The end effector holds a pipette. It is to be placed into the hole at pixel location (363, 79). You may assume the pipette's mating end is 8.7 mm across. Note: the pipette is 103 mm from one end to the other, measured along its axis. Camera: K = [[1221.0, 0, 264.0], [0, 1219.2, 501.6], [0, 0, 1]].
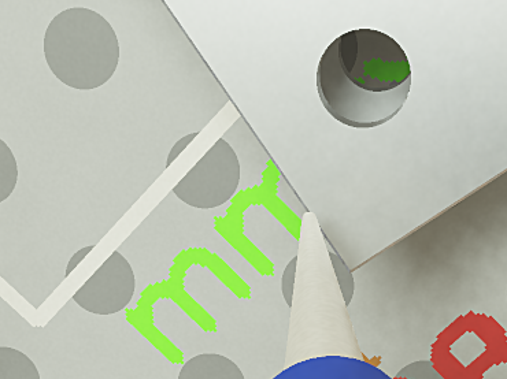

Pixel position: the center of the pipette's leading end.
x=309, y=218

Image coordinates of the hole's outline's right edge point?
x=411, y=80

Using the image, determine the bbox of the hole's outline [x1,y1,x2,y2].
[316, 28, 411, 127]

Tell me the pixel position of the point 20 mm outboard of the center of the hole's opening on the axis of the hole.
x=350, y=105

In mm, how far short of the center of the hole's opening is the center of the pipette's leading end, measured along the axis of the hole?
Hard to tell when looking along the axis: roughly 6 to 23 mm. A look from the side would settle it.

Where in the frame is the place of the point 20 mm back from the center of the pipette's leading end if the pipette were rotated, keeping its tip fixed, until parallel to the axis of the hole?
x=288, y=264

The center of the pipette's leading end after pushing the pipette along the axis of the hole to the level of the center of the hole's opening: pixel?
x=316, y=202

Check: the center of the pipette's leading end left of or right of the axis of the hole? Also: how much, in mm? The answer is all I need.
Left, 5.4 mm

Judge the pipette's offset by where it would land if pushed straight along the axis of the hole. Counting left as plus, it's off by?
5.4 mm

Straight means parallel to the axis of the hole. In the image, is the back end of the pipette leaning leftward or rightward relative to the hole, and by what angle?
Rightward, 8.2°

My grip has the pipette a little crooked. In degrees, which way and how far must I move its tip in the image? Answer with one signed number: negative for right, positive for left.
-8.2°

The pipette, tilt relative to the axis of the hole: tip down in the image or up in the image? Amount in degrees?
Up, 4.0°

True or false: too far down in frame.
True

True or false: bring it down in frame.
False
